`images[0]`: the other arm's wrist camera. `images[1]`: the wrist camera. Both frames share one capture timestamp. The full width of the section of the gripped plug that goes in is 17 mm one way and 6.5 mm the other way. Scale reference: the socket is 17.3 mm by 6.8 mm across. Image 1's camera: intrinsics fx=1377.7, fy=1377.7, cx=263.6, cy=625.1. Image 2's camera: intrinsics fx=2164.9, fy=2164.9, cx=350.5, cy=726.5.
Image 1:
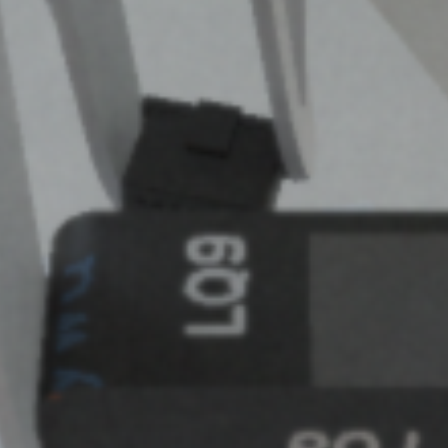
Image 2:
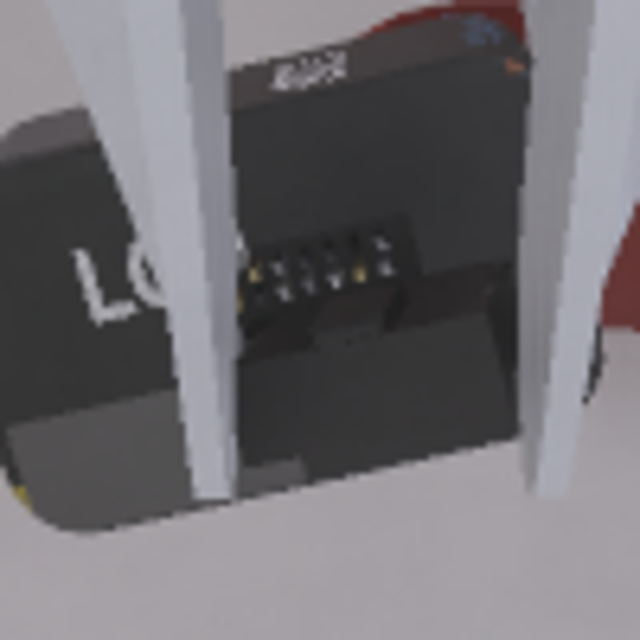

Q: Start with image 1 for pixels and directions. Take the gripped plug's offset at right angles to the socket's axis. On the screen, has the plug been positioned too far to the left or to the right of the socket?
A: It has been positioned too far to the left.
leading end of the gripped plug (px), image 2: x=404, y=325
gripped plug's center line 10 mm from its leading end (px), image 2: x=375, y=371
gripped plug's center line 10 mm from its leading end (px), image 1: x=212, y=156
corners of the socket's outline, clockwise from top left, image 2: x=184, y=262, x=408, y=210, x=428, y=297, x=207, y=348
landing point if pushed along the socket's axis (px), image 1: x=189, y=305
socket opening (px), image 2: x=306, y=280
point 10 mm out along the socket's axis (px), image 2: x=304, y=313
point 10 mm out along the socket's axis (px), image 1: x=251, y=226
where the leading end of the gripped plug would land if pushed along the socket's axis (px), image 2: x=400, y=280
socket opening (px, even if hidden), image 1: x=251, y=295

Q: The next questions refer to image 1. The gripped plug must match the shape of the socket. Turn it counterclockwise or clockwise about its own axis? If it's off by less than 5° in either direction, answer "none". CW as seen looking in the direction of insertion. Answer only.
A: none

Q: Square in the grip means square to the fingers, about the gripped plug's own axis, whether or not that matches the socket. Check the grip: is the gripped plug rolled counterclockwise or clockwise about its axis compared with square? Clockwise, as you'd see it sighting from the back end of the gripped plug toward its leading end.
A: counterclockwise

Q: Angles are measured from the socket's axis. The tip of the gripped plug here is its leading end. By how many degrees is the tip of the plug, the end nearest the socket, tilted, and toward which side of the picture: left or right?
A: 12° to the left

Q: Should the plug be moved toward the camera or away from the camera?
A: toward the camera

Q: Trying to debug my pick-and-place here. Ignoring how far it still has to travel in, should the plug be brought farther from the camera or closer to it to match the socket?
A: Closer
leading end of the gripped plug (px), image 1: x=192, y=218
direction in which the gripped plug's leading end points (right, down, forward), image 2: [0.21, -0.47, 0.86]

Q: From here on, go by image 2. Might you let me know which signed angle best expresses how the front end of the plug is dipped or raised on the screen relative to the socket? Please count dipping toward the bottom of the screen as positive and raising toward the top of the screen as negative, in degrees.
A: -3°

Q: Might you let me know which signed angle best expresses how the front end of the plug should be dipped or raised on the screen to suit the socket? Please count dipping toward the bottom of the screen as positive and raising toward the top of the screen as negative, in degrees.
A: +3°

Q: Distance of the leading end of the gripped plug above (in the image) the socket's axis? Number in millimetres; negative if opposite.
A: 0.0
